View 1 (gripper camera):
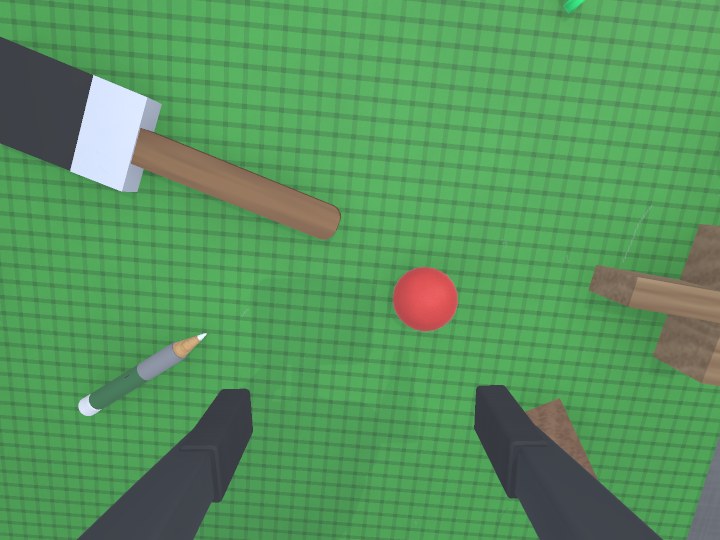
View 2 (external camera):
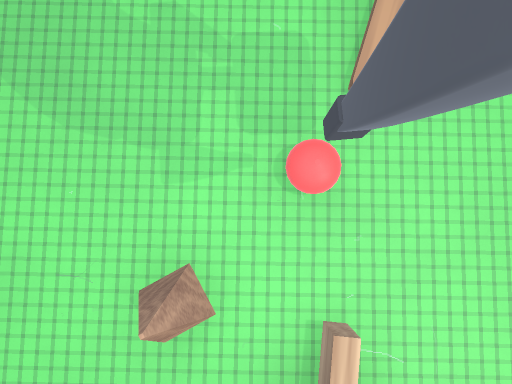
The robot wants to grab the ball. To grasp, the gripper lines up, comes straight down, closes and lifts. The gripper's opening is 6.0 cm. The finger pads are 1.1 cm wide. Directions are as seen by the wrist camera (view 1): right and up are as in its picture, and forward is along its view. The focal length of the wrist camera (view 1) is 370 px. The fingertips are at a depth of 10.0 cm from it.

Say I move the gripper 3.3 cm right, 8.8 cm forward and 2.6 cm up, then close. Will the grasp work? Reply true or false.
true
